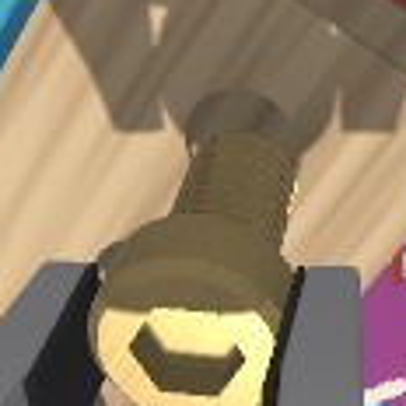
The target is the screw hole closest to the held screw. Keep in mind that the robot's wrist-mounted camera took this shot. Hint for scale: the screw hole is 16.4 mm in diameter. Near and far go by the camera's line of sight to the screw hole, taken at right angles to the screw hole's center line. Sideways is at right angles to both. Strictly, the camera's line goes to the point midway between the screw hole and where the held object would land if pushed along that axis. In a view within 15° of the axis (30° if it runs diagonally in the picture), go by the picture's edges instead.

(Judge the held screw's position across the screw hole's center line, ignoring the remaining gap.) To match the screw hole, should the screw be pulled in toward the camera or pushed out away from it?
Pulled in

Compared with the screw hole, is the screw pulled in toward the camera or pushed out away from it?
Pushed out

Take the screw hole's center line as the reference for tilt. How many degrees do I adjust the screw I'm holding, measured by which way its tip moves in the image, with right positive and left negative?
1.8°

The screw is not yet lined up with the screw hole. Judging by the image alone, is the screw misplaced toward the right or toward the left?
Toward the right
